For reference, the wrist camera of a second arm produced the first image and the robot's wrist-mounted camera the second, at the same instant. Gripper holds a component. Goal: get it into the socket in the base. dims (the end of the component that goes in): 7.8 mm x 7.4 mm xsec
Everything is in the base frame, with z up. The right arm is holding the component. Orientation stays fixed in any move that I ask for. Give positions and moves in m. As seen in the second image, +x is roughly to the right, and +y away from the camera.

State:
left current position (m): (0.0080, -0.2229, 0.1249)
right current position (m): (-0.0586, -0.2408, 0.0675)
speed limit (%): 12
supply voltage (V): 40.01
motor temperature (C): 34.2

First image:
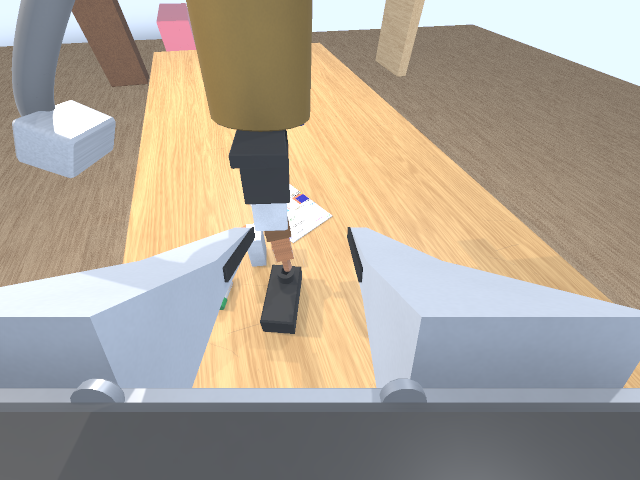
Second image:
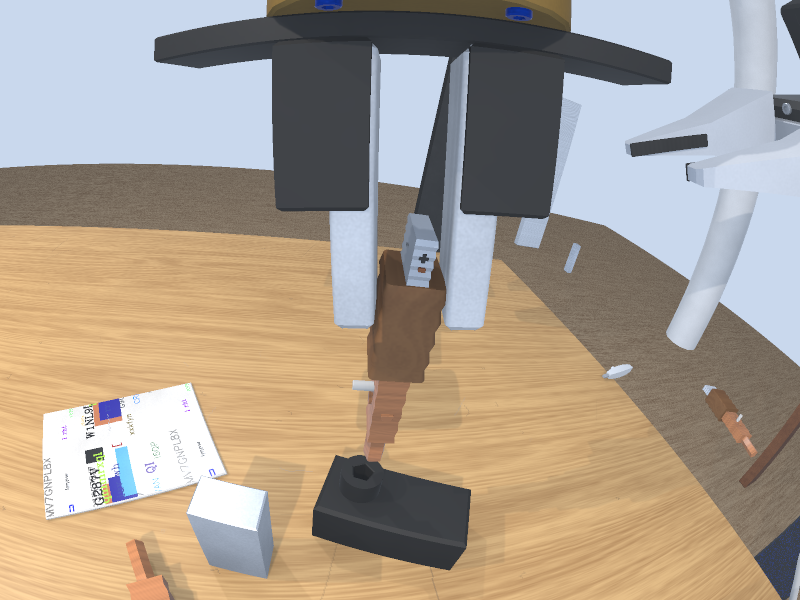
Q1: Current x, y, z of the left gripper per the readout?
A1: (0.0080, -0.2229, 0.1249)
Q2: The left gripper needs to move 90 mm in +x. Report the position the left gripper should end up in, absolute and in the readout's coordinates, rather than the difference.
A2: (0.0980, -0.2229, 0.1249)
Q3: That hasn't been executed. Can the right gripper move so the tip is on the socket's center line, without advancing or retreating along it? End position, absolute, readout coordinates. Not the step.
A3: (-0.0614, -0.2433, 0.0675)
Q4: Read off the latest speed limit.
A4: 12%
